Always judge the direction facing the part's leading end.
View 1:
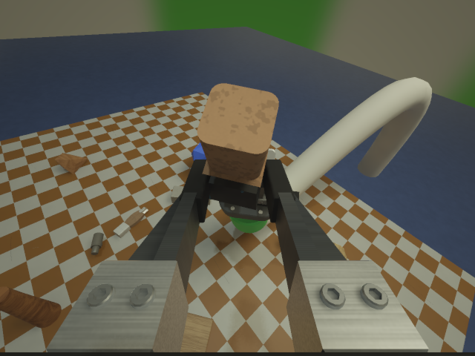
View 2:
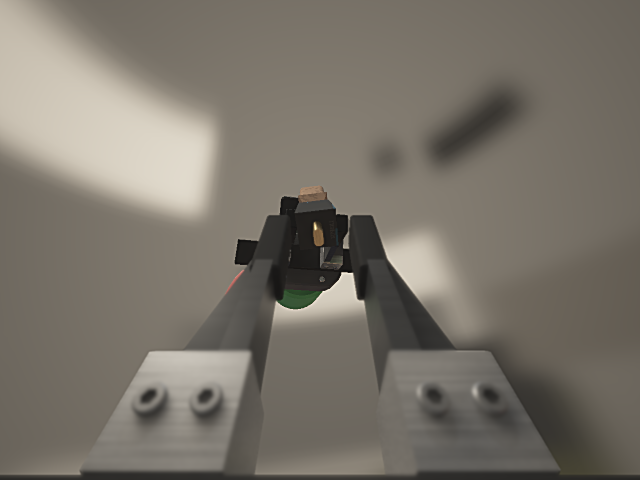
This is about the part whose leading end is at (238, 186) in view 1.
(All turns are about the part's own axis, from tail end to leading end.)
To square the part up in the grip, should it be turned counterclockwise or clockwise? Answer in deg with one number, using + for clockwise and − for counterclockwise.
14
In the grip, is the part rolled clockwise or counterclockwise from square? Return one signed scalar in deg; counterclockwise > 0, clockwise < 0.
14
